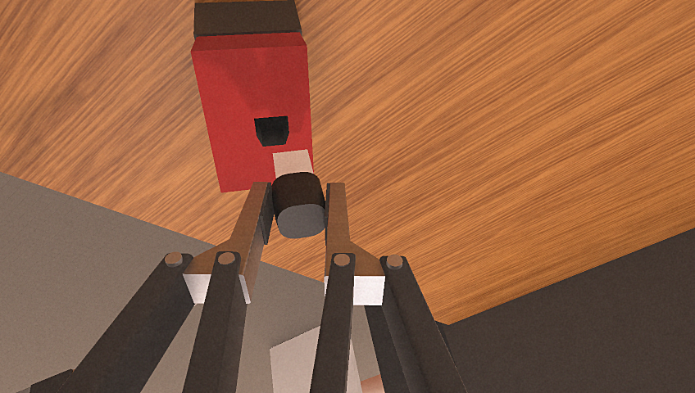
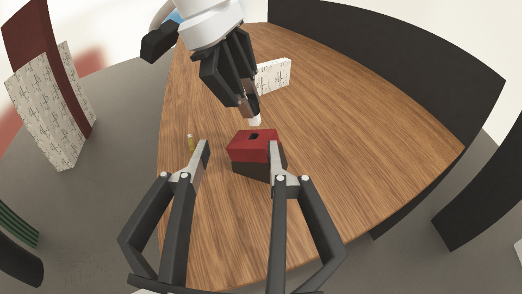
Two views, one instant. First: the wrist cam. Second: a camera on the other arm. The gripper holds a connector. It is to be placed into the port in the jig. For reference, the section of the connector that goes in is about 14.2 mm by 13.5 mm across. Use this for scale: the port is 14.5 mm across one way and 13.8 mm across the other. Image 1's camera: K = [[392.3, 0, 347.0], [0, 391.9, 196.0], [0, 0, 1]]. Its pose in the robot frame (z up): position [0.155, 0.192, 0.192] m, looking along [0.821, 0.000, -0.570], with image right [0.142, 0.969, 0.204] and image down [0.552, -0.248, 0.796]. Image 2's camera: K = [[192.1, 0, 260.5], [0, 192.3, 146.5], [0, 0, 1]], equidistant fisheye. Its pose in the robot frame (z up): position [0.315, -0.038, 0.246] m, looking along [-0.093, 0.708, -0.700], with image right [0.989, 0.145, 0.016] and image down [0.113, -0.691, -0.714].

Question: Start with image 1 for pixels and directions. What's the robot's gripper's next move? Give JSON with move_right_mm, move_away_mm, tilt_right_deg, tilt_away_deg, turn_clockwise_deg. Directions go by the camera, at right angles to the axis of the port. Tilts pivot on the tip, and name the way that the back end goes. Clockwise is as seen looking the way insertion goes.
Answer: {"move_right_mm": -5.4, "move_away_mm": -7.8, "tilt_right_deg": 0, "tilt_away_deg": -7, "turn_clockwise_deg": 1}
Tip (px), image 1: (291, 164)
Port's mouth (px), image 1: (272, 131)
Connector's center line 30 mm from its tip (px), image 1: (300, 212)
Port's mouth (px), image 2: (253, 136)
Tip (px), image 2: (255, 123)
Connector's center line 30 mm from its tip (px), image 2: (251, 104)
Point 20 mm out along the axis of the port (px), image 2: (249, 125)
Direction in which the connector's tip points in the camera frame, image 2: [0.19, 0.75, 0.63]
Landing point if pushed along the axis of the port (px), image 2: (259, 133)
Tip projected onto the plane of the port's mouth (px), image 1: (287, 145)
